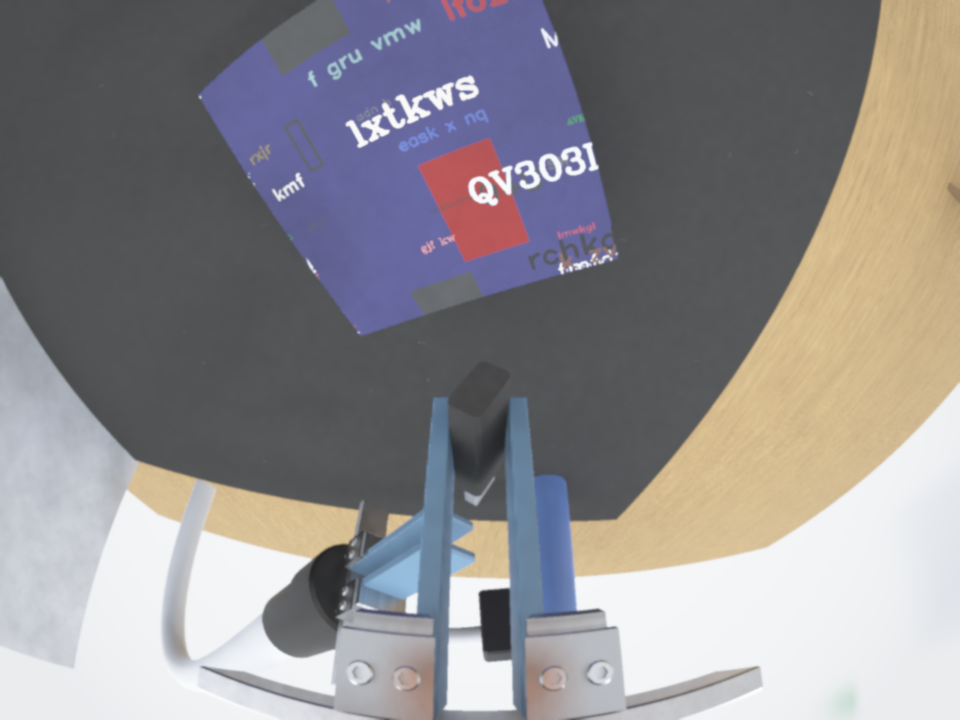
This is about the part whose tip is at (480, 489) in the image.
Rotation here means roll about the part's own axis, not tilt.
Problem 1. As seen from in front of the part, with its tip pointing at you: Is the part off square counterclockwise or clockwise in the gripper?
Counterclockwise
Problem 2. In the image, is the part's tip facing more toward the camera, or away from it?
Away
